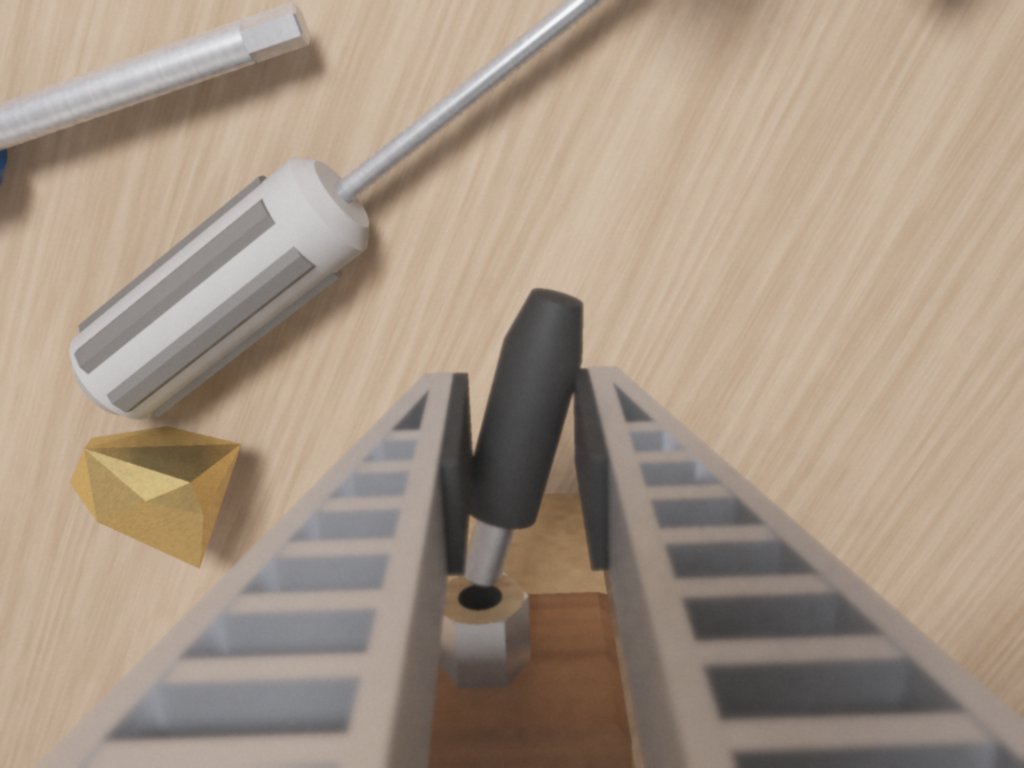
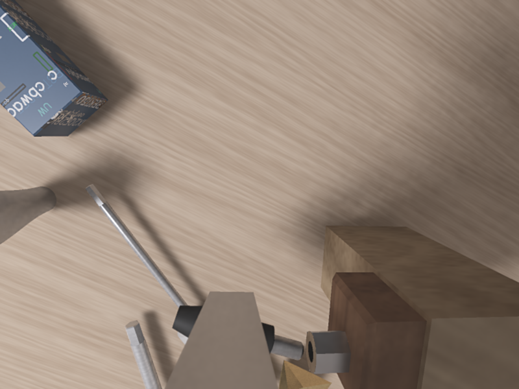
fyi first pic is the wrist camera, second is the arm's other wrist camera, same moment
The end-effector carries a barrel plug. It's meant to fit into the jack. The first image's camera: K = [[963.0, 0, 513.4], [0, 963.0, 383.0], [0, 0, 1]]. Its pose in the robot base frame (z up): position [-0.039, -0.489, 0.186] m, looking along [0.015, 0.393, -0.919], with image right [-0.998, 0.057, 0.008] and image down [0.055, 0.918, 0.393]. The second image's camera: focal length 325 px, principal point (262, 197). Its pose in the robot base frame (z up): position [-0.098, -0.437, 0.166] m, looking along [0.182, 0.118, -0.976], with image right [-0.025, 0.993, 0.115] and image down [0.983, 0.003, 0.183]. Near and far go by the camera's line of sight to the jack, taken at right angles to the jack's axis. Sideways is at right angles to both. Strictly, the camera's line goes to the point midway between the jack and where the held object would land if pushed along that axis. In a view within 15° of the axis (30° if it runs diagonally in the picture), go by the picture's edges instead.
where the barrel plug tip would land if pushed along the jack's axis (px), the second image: (310, 351)
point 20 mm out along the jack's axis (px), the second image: (248, 353)
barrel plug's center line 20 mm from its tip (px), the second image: (241, 335)
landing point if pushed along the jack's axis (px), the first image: (480, 597)
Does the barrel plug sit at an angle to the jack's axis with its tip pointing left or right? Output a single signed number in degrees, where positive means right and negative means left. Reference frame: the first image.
-16.5
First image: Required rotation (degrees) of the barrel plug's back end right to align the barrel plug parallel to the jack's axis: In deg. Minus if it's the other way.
-16.5
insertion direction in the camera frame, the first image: [0.04, 0.92, 0.39]
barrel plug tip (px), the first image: (479, 579)
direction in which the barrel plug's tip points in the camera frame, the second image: [0.94, 0.31, 0.11]
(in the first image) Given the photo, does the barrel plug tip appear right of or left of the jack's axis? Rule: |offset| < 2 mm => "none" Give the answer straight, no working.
none
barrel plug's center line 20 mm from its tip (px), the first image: (515, 449)
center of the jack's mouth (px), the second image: (310, 351)
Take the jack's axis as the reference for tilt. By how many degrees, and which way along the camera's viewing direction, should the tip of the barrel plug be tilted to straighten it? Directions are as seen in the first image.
2.7° away from the camera
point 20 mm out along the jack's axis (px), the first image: (472, 469)
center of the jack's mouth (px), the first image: (480, 597)
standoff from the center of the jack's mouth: 3 mm
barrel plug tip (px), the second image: (301, 351)
